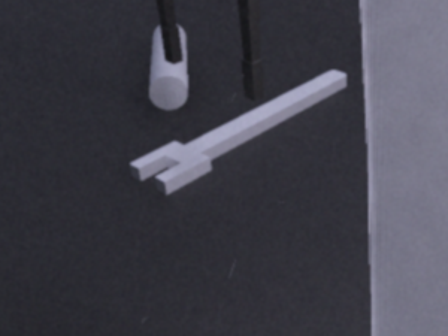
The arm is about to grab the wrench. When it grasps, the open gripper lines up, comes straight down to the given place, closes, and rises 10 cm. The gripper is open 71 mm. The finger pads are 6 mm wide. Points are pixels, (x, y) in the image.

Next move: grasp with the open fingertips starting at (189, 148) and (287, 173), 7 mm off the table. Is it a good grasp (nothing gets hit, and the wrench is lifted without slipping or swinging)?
No.
